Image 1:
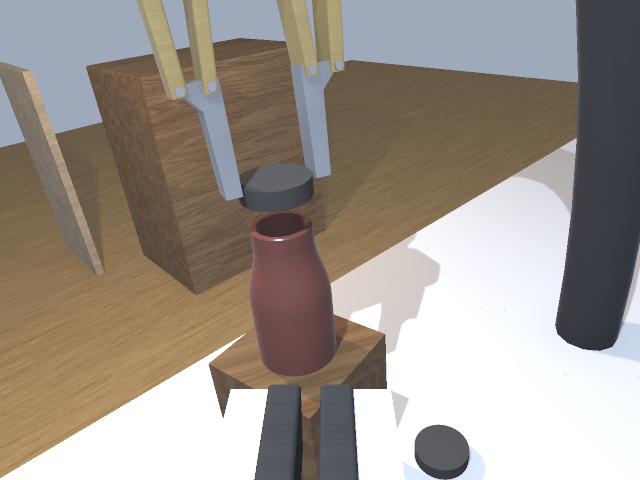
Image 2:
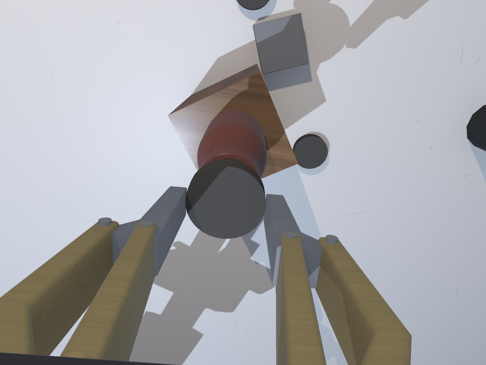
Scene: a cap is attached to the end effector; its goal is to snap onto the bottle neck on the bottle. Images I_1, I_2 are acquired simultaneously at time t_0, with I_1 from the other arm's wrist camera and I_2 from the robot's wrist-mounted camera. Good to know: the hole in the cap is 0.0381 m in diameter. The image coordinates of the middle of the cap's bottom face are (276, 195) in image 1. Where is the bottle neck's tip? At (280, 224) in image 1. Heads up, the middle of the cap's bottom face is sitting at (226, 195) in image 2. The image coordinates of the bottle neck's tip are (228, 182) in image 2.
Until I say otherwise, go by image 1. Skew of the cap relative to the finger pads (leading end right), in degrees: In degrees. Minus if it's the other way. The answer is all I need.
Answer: -0.2
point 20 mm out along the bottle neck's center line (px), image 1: (276, 193)
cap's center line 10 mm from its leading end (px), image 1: (274, 179)
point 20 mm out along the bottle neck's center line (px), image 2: (226, 196)
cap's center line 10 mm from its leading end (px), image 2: (225, 203)
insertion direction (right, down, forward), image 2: [0.01, -0.39, 0.92]
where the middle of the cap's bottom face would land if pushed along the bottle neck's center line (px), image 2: (228, 182)
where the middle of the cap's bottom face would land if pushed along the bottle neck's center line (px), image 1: (280, 224)
